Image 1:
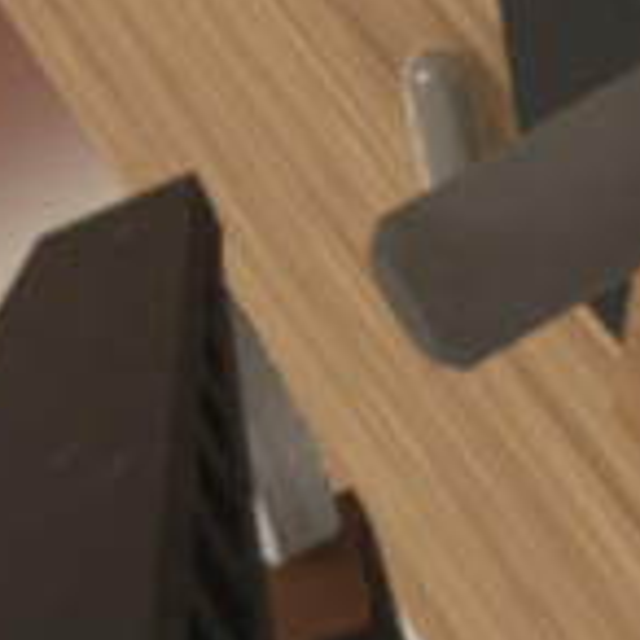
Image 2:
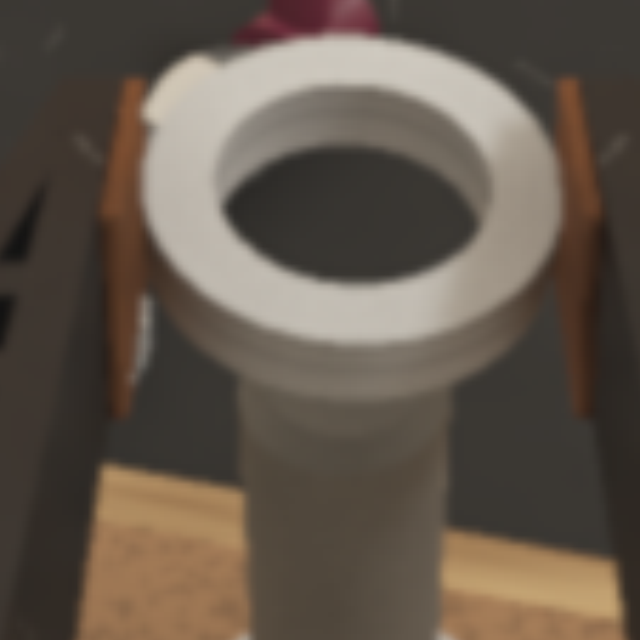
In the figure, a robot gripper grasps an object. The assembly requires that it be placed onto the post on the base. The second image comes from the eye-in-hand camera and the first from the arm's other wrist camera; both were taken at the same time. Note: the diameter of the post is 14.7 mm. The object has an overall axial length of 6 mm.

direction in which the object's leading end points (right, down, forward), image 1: [0.88, -0.46, 0.13]
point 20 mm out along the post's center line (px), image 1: (192, 428)
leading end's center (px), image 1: (259, 387)

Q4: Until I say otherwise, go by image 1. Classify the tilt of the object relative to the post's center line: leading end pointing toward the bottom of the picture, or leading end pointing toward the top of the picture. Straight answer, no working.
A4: down

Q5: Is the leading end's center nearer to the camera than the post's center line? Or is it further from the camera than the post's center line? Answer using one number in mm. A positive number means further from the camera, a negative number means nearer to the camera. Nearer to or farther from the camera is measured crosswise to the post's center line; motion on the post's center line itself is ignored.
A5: -0.5
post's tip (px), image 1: (402, 306)

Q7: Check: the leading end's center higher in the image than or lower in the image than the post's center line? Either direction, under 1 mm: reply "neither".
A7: neither
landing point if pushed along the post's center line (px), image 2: (349, 377)
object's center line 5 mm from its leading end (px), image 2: (352, 188)
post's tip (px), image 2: (343, 373)
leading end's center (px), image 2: (348, 241)
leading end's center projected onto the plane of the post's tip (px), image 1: (402, 304)
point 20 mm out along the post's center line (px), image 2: (343, 168)
